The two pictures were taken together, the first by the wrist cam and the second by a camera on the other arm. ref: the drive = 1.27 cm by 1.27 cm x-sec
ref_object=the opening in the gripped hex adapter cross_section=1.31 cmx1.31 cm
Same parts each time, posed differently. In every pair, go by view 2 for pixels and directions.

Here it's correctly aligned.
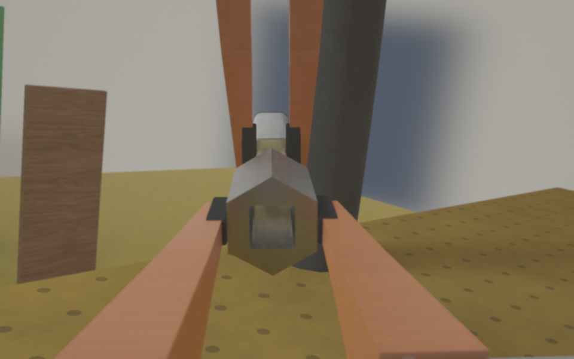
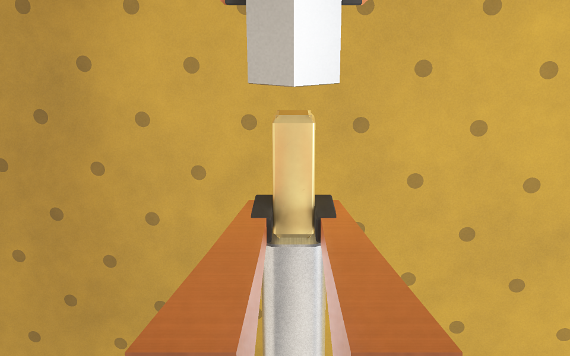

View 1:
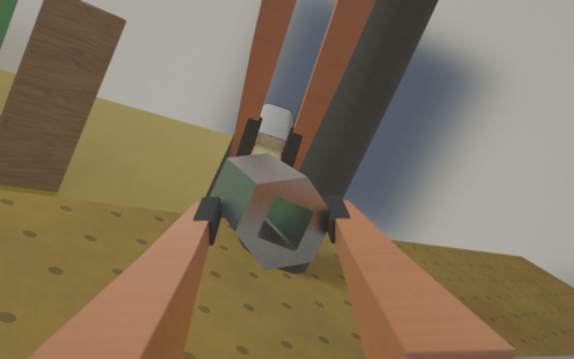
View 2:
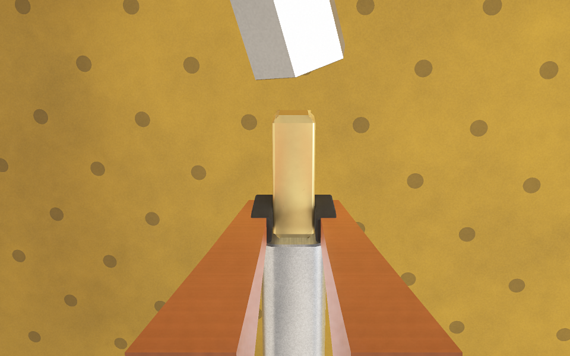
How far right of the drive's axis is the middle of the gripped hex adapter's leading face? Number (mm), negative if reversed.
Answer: 2.3

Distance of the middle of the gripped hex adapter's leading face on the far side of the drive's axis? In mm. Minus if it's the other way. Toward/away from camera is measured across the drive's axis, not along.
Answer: 0.7

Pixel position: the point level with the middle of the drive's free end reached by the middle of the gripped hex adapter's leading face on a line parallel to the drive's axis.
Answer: [301, 112]

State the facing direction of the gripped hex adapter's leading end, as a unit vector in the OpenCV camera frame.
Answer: [0.27, 0.87, 0.42]

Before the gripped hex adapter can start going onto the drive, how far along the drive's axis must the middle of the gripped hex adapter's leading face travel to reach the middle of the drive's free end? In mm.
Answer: 14.6 mm

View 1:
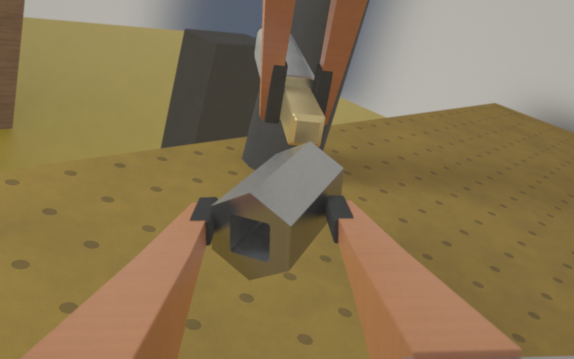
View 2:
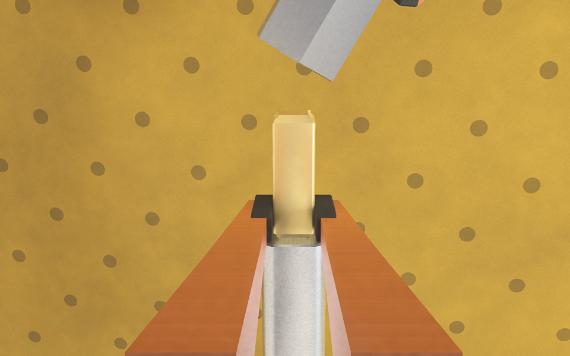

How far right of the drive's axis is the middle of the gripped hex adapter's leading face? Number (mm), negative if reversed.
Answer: -0.2

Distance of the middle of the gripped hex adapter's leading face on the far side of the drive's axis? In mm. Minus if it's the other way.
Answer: 12.1

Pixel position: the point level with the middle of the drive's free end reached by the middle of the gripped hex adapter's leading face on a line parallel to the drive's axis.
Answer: [293, 105]

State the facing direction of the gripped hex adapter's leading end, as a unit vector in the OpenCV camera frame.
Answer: [-0.51, 0.83, 0.22]

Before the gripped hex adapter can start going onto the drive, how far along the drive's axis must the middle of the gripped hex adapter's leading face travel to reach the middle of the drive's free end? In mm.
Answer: 15.1 mm
